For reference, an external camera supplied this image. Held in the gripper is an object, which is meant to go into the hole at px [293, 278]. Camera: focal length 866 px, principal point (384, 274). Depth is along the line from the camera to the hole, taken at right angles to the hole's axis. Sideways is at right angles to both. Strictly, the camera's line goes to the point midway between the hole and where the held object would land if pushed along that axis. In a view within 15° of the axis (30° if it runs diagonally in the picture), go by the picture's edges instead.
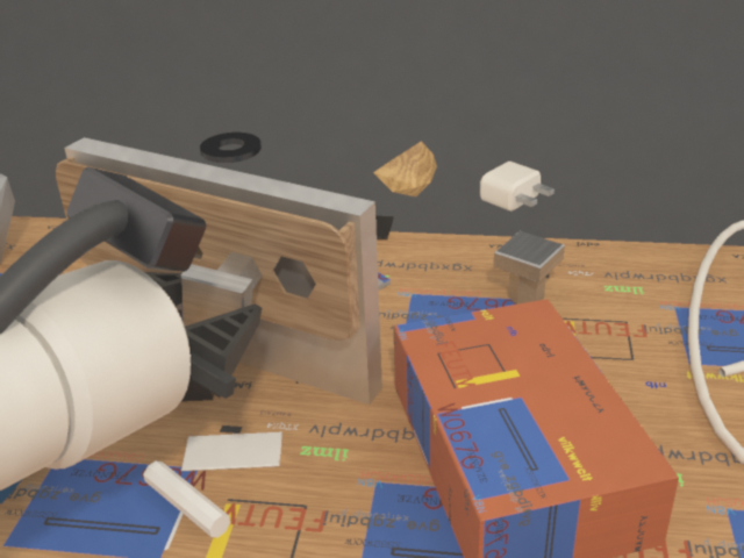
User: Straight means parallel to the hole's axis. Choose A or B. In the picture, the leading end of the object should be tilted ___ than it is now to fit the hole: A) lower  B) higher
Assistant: A
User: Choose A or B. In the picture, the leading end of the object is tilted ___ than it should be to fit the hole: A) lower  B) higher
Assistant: B
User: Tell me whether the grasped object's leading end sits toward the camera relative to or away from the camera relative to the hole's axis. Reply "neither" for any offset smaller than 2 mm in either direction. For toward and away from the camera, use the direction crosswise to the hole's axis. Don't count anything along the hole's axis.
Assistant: Away
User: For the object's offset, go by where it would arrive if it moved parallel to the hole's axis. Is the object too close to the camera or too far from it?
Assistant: Too far
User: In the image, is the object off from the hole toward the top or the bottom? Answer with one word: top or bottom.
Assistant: top
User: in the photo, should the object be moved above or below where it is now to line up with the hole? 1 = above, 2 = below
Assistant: 2
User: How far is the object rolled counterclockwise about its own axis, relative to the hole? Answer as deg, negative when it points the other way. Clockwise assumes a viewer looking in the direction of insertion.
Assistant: -8
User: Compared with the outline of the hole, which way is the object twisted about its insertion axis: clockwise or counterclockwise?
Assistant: It's twisted clockwise.
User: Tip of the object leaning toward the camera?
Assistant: No
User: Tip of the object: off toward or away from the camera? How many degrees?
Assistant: Away, 9°
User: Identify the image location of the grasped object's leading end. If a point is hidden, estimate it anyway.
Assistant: (241, 269)
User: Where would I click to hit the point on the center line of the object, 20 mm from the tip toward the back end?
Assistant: (226, 291)
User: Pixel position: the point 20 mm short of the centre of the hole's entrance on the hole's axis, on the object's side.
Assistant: (271, 298)
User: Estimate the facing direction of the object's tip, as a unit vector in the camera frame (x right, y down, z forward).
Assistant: [0.25, -0.53, 0.81]
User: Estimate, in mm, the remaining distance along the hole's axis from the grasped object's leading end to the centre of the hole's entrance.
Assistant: 2.5 mm
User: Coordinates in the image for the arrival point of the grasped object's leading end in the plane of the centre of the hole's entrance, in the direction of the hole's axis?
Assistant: (244, 267)
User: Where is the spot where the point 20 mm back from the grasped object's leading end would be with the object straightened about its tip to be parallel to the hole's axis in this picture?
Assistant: (218, 289)
